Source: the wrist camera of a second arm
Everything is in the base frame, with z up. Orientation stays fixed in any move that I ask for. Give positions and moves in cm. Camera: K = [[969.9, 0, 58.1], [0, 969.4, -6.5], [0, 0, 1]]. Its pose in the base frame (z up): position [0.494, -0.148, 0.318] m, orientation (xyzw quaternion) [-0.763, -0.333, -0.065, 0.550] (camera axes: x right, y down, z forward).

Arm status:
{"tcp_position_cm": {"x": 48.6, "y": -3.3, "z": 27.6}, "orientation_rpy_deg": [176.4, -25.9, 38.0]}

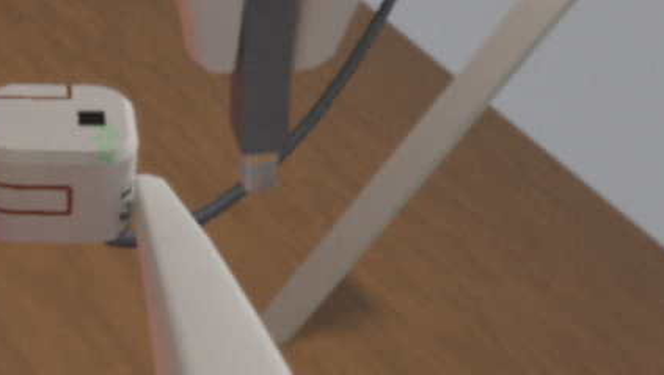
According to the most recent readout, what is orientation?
[176.4, -25.9, 38.0]
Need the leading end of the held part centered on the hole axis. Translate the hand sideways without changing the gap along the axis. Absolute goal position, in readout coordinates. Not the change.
{"x": 45.8, "y": -2.3, "z": 26.7}
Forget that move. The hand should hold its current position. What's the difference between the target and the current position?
{"x": 0.0, "y": 0.0, "z": 0.0}
